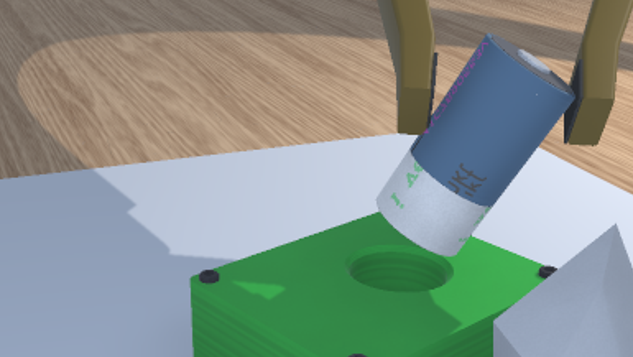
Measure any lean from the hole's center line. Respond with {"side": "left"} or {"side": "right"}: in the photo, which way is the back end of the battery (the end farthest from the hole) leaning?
{"side": "right"}
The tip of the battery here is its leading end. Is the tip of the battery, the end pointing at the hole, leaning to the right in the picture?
No
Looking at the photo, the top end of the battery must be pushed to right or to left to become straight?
left
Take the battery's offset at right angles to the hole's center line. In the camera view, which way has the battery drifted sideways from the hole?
To the right
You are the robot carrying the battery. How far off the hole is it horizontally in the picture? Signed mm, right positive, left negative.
+4.5 mm
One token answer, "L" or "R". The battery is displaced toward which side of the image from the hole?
R
